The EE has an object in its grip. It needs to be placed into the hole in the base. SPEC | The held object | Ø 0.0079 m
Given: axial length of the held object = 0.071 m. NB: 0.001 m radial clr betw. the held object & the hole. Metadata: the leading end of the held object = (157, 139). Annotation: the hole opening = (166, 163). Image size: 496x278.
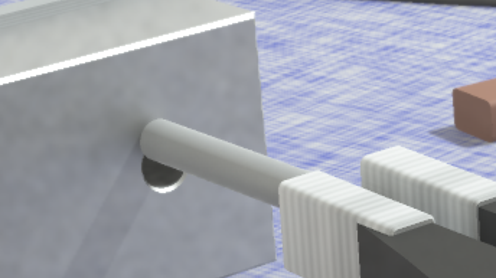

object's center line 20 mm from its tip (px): (218, 161)
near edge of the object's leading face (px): (141, 133)
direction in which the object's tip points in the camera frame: [-0.65, -0.22, 0.73]
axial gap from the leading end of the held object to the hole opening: 0.1 mm
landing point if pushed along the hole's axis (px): (157, 139)
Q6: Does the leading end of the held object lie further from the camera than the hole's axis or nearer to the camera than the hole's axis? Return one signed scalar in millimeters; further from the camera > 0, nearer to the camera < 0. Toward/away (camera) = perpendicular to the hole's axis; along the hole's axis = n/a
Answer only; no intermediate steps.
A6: -3.8
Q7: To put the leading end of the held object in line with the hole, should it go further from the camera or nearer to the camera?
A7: further
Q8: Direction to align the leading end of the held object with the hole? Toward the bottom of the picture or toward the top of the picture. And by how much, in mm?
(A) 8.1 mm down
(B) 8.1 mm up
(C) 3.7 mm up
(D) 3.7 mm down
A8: D
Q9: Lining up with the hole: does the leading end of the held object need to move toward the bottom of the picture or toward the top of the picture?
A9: down
